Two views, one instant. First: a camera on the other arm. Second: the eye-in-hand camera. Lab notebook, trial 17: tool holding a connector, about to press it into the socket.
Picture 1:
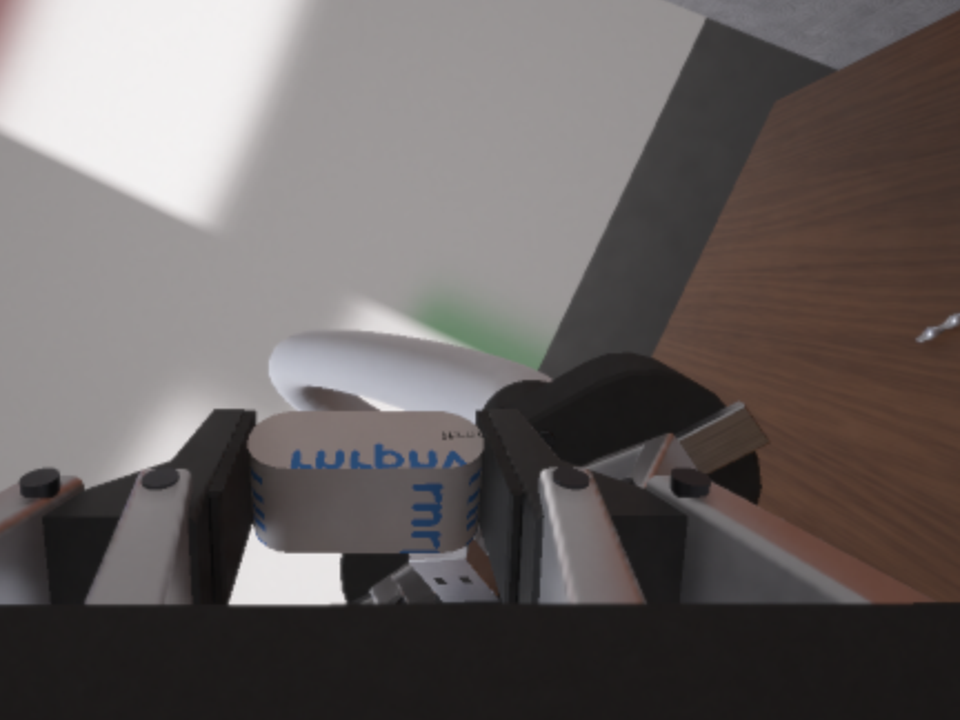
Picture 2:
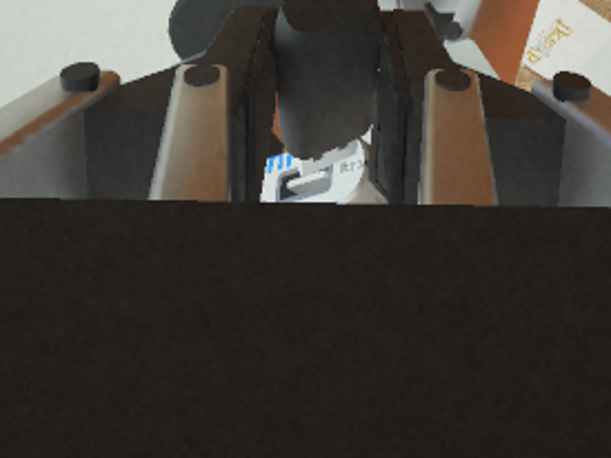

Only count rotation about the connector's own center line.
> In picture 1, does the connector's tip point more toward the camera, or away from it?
toward
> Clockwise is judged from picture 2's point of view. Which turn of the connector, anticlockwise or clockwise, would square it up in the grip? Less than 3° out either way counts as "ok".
clockwise
